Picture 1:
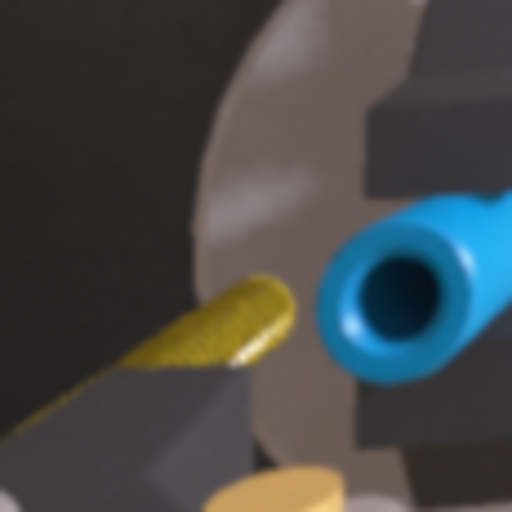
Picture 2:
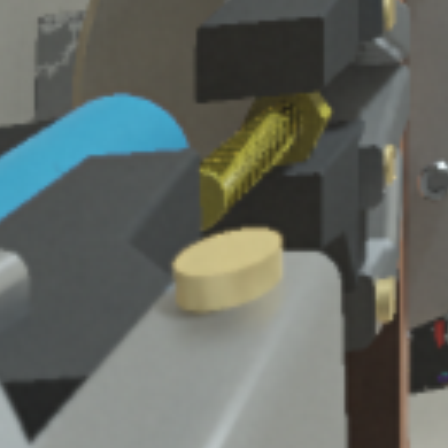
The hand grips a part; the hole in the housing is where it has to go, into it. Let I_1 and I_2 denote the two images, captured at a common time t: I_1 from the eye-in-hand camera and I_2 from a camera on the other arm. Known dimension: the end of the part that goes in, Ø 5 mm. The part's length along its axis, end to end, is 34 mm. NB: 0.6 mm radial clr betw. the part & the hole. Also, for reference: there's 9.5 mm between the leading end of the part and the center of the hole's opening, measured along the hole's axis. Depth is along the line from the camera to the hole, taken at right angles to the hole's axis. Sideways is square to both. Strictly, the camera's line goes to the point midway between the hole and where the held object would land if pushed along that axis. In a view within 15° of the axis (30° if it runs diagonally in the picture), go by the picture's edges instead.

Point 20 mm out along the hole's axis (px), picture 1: (311, 359)
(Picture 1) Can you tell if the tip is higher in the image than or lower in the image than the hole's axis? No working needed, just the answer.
Higher
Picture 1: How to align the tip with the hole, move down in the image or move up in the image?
Down
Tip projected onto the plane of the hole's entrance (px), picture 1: (303, 288)
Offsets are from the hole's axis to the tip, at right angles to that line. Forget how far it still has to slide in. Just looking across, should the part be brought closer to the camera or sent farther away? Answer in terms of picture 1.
closer
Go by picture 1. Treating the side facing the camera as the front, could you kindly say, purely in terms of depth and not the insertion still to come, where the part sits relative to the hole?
Behind it
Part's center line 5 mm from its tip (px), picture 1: (220, 339)
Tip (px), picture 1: (259, 312)
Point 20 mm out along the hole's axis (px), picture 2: (232, 82)
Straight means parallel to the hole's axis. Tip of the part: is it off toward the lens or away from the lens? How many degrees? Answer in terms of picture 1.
Toward the lens, 11°
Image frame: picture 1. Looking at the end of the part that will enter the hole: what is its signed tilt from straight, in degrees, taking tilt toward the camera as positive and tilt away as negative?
11°
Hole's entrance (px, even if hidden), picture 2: (119, 169)
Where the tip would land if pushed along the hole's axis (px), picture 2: (139, 255)
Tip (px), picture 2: (196, 201)
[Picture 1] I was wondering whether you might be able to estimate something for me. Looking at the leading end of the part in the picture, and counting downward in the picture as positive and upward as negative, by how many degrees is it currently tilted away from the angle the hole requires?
-4°
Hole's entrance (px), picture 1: (395, 301)
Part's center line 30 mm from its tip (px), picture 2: (282, 125)
